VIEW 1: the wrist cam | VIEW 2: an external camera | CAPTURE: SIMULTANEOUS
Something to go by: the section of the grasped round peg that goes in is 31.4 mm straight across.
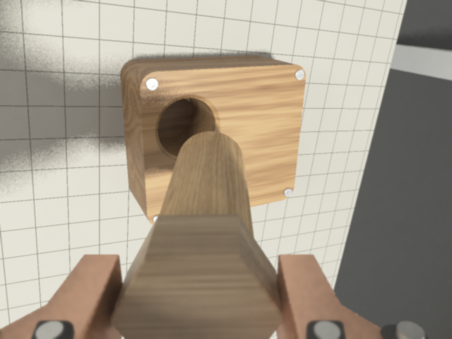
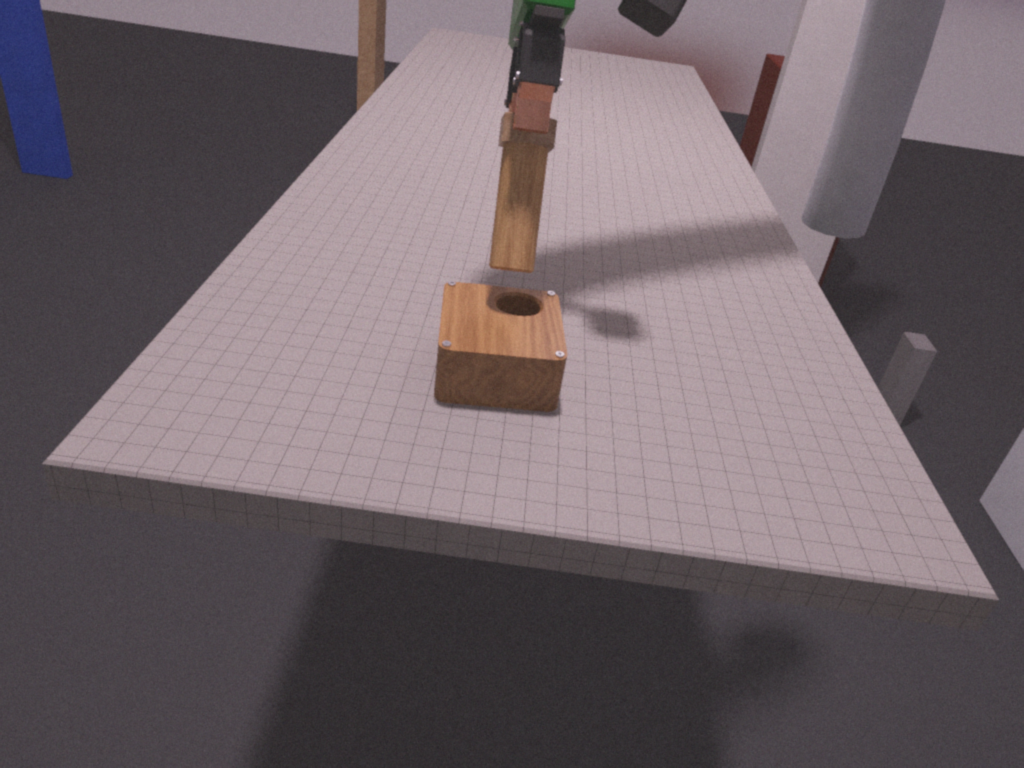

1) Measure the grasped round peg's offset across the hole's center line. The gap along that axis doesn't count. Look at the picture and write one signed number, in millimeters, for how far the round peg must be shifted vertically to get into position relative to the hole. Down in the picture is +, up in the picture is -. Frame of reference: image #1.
-8.8 mm
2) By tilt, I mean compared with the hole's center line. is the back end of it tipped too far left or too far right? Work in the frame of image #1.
left
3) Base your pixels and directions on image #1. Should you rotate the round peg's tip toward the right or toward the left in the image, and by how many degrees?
Toward the left, 26°
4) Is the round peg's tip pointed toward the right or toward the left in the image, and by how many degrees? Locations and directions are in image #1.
Toward the right, 26°
